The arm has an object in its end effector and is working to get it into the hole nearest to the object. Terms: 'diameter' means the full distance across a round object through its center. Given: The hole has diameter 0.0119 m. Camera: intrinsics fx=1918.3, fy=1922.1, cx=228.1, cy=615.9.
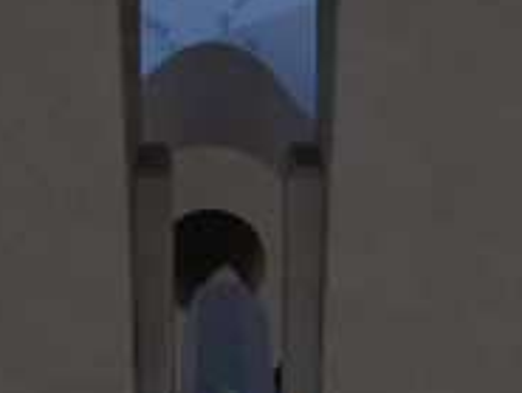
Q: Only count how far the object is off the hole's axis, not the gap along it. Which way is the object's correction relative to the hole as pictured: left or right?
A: Left

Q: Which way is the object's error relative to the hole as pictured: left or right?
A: Right

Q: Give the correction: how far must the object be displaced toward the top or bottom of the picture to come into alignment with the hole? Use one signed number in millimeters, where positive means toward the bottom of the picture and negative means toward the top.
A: +5 mm

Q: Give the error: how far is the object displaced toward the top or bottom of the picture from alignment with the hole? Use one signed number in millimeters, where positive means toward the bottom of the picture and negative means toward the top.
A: -5 mm
